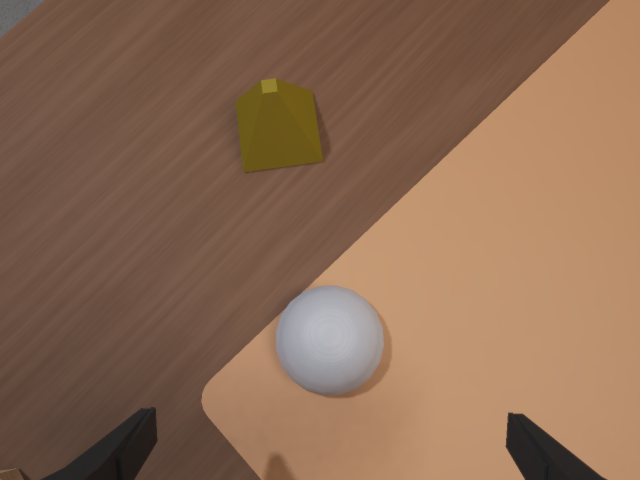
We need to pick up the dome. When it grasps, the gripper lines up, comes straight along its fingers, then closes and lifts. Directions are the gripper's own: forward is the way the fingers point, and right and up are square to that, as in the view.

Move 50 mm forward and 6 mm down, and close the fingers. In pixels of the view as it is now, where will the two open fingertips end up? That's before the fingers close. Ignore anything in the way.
[200, 370] and [461, 373]

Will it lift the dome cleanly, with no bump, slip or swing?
No.
